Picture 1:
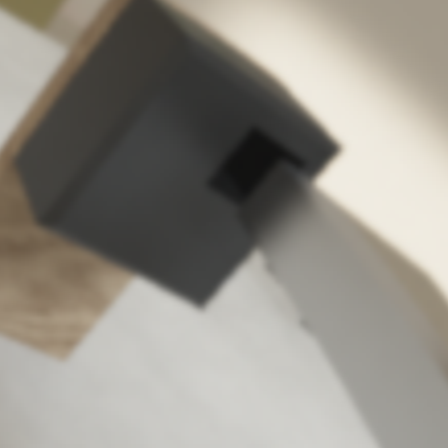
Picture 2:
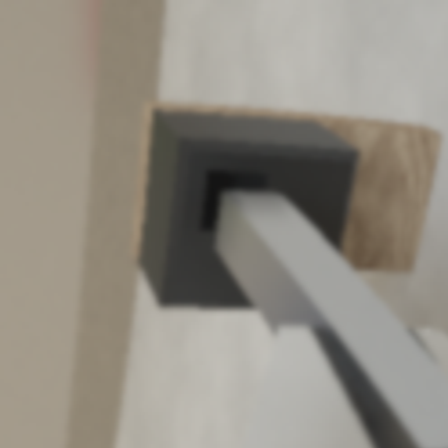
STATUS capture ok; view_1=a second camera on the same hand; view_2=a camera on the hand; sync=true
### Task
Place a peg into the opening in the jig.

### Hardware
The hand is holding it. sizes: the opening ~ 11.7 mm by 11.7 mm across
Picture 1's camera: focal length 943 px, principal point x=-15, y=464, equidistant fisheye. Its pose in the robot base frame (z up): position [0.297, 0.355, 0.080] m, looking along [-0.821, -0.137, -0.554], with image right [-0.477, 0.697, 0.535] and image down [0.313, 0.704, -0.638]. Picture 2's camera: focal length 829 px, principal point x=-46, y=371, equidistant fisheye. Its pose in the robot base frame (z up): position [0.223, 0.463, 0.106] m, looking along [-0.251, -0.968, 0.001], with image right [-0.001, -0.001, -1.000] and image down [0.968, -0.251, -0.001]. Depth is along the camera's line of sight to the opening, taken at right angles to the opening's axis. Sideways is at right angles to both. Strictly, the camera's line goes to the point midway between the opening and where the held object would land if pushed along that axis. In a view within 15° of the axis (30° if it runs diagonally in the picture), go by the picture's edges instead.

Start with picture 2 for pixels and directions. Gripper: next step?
It's lined up and straight, so push it straight in.

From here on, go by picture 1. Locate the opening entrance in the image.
x=256, y=173

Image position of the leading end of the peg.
x=283, y=203

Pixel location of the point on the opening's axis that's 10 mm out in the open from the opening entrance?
x=282, y=208

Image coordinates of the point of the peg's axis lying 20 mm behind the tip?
x=343, y=287

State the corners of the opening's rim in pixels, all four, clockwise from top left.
x=254, y=124, x=307, y=162, x=258, y=219, x=203, y=184

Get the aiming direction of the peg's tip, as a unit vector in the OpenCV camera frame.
[-0.14, -0.71, 0.69]

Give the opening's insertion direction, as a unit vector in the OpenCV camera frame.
[-0.14, -0.71, 0.69]

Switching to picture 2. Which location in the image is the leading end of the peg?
x=247, y=221

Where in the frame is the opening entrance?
x=233, y=202

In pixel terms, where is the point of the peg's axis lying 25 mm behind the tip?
x=300, y=286

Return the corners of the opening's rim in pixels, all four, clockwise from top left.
x=206, y=169, x=268, y=173, x=259, y=233, x=199, y=231

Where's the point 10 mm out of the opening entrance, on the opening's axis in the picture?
x=251, y=222

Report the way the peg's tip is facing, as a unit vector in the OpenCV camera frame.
[0.00, -0.52, 0.85]

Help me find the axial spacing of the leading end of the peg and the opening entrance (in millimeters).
9

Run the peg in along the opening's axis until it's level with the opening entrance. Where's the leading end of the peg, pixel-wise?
x=231, y=202

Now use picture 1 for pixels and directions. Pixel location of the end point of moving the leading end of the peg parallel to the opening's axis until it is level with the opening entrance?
x=258, y=171
